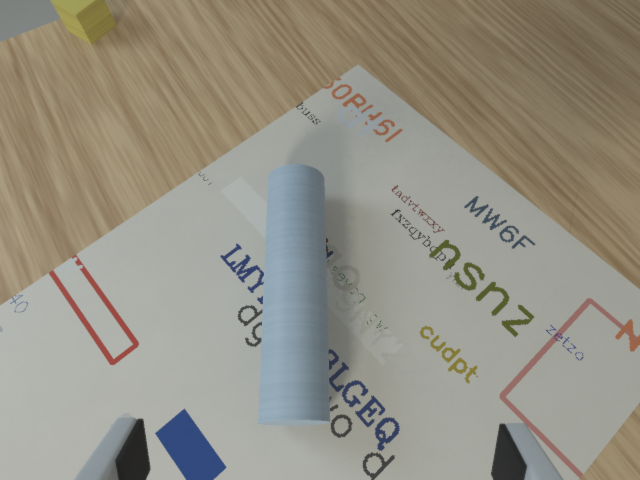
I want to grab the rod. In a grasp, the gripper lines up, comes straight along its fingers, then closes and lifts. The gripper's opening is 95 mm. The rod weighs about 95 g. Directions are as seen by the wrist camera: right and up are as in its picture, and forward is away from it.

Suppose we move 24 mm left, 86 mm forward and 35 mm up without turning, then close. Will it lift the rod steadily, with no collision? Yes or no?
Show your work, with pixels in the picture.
Open fingertips: [166, 285] and [371, 288]
Their height above the table: 37 mm
Way in: clear.
The fingers overlap it by 1 mm from their tips.
They only catch its edge, so the first finger pushes it aside.
Answer: No

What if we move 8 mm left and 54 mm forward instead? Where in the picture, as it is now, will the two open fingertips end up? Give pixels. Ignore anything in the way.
[178, 382] and [421, 385]

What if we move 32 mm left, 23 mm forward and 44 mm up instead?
[75, 276] and [369, 279]

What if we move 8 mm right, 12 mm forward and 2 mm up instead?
[190, 418] and [507, 423]

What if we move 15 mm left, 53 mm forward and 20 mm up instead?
[159, 331] and [403, 334]

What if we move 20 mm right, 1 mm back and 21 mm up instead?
[218, 368] and [569, 373]

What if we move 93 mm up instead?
[147, 105] and [494, 108]
